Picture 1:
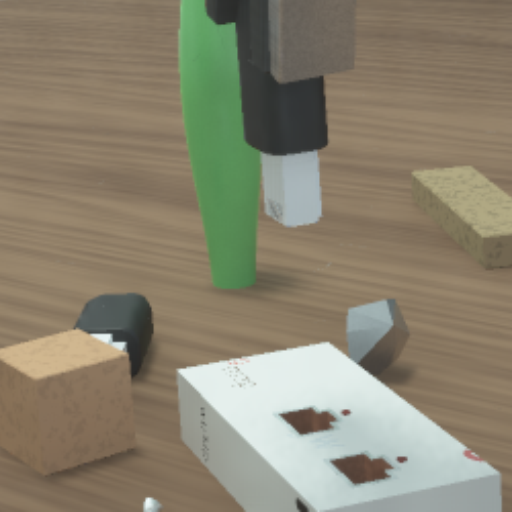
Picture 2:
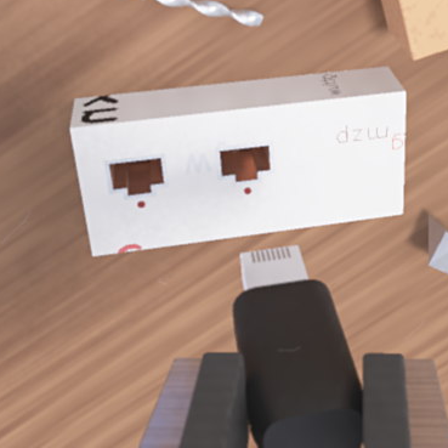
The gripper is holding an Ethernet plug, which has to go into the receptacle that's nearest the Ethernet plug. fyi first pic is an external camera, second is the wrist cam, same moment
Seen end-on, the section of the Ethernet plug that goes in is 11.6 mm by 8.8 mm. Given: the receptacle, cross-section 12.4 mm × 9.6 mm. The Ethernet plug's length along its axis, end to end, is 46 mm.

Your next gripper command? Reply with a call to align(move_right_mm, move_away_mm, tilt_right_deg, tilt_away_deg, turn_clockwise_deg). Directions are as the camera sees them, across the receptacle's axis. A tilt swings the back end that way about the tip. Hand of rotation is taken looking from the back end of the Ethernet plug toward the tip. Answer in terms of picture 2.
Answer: align(-0.1, 0.3, 0, 0, 0)
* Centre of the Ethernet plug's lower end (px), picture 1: (291, 218)
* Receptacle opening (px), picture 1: (306, 421)
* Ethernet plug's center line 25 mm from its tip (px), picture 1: (282, 94)
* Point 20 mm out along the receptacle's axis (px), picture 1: (300, 326)
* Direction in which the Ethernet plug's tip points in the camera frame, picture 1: [0.08, 0.98, 0.15]
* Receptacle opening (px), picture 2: (245, 160)
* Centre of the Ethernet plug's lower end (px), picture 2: (269, 262)
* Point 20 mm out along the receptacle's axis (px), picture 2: (255, 204)
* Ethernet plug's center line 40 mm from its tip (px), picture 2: (307, 412)
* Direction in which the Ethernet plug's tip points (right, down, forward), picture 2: [-0.21, -0.41, 0.89]
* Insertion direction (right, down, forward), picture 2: [-0.20, -0.42, 0.88]
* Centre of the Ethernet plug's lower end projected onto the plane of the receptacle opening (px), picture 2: (245, 159)
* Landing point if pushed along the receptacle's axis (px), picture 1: (304, 421)

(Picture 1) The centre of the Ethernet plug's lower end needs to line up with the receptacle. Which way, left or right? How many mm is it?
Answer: Right, 0.3 mm

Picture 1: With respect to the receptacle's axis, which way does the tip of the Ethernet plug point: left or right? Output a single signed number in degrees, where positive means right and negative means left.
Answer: 1
